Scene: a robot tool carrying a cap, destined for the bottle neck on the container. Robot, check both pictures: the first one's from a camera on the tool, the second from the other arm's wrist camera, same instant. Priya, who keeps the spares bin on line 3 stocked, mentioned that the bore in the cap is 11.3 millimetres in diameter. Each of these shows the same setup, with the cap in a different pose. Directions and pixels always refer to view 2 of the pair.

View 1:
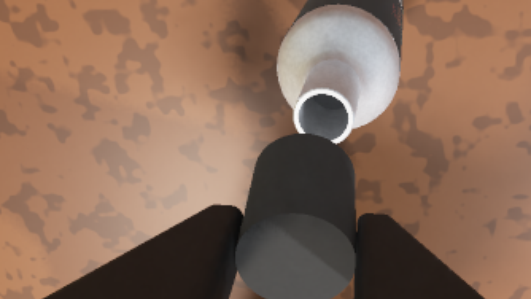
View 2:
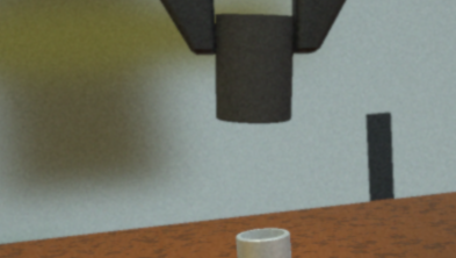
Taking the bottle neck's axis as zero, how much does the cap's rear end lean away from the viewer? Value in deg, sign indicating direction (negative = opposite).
-5
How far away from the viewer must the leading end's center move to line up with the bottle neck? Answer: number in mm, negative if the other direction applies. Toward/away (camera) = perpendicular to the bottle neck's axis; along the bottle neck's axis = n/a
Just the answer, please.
0
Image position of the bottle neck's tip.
(262, 234)
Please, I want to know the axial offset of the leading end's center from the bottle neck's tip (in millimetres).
23

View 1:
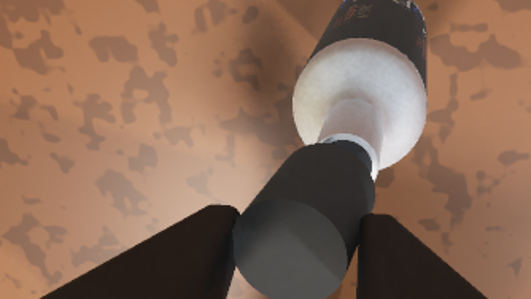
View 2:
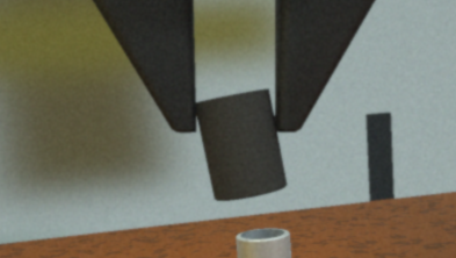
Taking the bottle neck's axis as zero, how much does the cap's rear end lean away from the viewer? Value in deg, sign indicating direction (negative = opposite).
2
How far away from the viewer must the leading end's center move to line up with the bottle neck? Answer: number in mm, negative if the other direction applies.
0
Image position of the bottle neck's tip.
(262, 234)
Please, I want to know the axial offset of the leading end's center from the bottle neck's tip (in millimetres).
9

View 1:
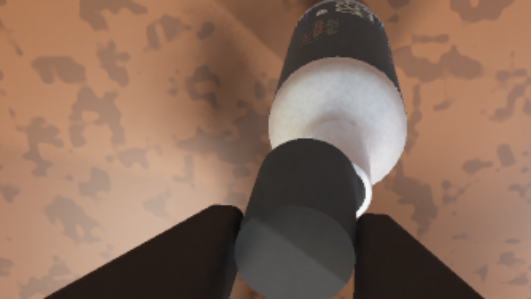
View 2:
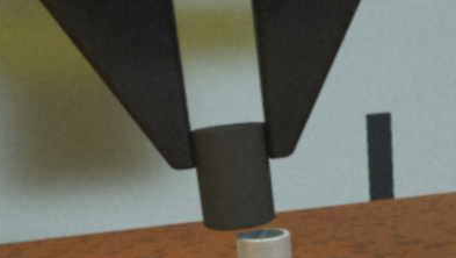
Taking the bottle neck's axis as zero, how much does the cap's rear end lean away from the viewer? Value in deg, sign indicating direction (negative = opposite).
-2
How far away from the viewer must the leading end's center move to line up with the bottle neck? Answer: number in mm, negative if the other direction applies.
-2
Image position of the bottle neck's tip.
(262, 234)
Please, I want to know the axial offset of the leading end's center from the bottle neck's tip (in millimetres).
3
